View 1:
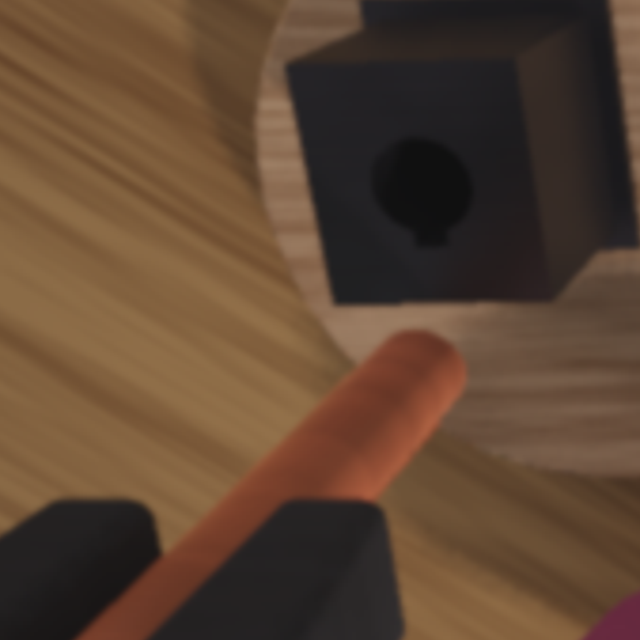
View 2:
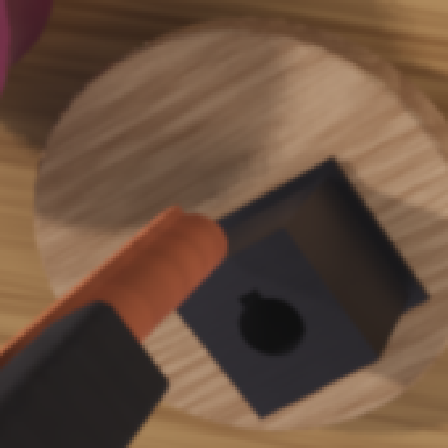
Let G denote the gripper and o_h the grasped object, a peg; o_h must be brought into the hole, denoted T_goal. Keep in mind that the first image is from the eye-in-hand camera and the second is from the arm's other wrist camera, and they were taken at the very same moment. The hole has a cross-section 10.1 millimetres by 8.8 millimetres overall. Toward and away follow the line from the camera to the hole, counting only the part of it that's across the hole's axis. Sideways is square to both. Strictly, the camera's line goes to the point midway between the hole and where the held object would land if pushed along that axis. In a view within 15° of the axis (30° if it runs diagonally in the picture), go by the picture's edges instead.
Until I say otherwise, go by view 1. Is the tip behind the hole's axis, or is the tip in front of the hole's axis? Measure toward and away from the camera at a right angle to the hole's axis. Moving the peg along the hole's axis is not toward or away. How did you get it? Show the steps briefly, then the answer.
View 1: tip at [420, 369], hole at [421, 186]
View 2: tip at [195, 241], hole at [271, 327]
Let g be the gap along the axis, d the offset away from view 1's camera, and s the offset downward in view 1
s ≈ 11.7 mm
In view 1 it looks 10.1 mm out along the axis: 0.5 g + 0.86 d - 0.07 s = 10.1
In view 2 it looks -3.9 mm out along the axis: 0.57 g - 0.8 d + 0.18 s = -3.9
Solving: g = 4.0 mm, d = 10.4 mm
=> Behind
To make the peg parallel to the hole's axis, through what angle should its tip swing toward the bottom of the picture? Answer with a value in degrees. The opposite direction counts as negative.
1
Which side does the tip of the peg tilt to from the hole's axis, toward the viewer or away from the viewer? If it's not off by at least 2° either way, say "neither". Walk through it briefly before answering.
If it were straight, the peg would be seen about 34° from end-on
It's seen about 33° from end-on
Its rear end leans 34 - 33 = 1° toward the viewer, so its tip points away from the viewer
=> neither
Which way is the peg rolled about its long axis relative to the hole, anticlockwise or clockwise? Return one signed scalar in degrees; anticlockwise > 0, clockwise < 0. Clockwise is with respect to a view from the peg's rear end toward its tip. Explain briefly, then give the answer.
Across its tip, its midline runs from [375, 370] to [465, 369]
Matched to the hole, that would run from [375, 371] to [464, 367]
So it's rolled about 2° clockwise
=> -2
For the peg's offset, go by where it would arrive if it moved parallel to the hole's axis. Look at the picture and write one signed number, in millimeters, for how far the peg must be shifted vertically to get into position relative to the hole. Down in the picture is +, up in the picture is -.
-11.7 mm
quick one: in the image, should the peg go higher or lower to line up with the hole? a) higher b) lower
a
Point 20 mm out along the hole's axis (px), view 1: [305, 269]
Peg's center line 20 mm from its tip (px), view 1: [313, 484]
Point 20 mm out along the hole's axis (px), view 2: [211, 412]
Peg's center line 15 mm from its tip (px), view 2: [136, 297]
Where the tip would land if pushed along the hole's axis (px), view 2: [208, 229]
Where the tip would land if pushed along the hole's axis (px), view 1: [438, 351]
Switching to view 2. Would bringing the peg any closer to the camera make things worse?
Yes
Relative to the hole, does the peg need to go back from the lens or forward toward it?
Back from the lens, 6.3 mm.
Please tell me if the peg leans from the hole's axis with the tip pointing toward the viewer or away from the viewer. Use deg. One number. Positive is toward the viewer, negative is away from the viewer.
1
